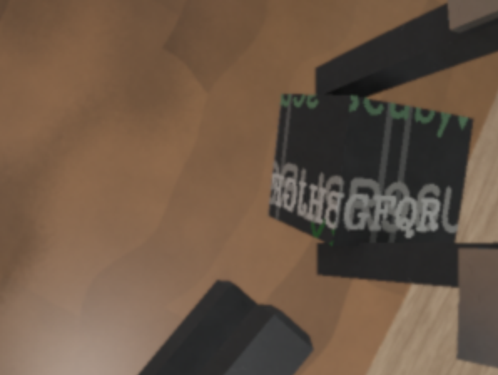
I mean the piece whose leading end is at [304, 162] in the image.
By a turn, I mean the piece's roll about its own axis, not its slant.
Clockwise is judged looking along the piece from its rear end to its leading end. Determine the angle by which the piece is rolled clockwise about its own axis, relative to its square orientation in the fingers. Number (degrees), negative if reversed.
-14.0
